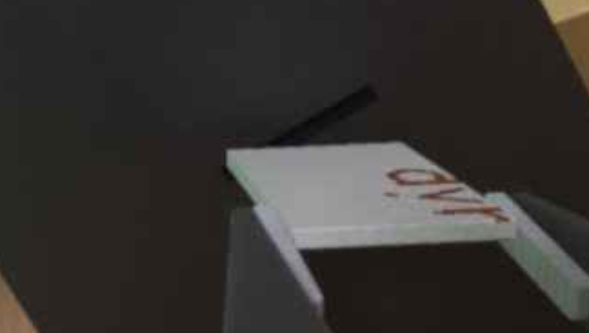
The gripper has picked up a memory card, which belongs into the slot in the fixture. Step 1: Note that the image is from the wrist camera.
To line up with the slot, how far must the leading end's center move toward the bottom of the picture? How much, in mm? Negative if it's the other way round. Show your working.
Leading end at (314, 153), slot at (299, 134)
Gap along the axis ≈ 6.7 mm
Pushed straight in, it lands at (299, 135)
Its miss has a component of 1.3 px toward the bottom of the picture
Scale that way ≈ 6.71 px/mm
Offset = 1.3 / 6.71 = 0.2 mm
So: -0.2
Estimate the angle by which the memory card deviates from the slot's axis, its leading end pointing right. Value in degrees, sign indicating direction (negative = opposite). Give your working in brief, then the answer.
Leading end at (314, 153)
30 mm back along its center line: (397, 228)
If it were straight, that would be at (400, 263)
The difference has a component of 3.5 px left
At about 9.2 px/mm, that's 3.5 / 9.2 = 0.4 mm
Its rear end leans asin(0.4 / 30) = 1° that way, so its leading end points right
So: 1
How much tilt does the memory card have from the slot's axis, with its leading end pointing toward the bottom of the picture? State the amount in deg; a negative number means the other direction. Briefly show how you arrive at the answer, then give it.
Leading end at (314, 153)
30 mm back along its center line: (397, 228)
If it were straight, that would be at (400, 263)
The difference has a component of 34.3 px toward the top of the picture
At about 8.85 px/mm, that's 34.3 / 8.85 = 3.9 mm
Its rear end leans asin(3.9 / 30) = 7° that way, so its leading end points toward the bottom of the picture
So: 7
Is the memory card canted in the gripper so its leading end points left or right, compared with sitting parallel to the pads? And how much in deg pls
Right, 1 degree
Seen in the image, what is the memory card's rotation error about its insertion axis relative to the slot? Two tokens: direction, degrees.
clockwise 28
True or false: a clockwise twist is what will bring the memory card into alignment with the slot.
False
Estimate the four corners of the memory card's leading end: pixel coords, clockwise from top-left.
(226, 149), (400, 142), (401, 157), (227, 165)
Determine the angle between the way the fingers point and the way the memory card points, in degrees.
11 degrees
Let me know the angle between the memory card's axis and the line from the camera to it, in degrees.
22 degrees
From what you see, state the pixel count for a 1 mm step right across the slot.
6.9
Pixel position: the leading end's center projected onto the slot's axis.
(314, 152)
